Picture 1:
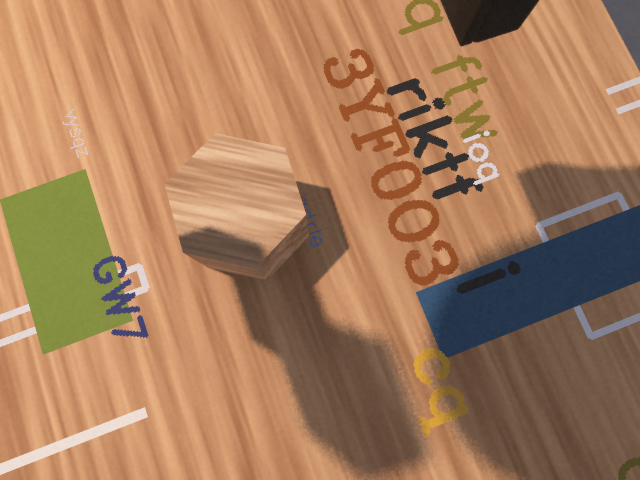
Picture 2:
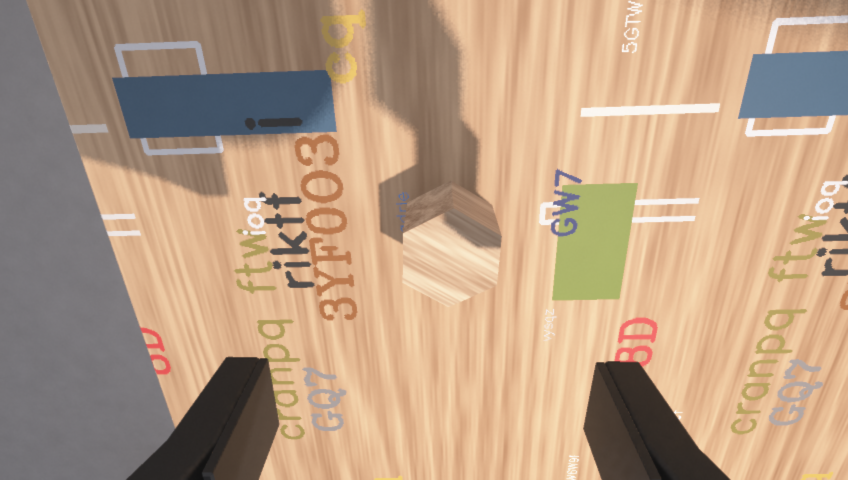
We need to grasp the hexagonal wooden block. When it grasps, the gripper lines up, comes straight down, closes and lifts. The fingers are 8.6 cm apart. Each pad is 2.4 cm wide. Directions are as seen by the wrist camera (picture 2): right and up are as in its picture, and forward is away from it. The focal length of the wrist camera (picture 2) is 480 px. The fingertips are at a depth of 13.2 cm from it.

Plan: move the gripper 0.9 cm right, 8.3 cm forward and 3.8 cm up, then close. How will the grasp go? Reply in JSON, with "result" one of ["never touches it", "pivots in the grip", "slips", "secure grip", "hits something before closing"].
{"result": "secure grip"}
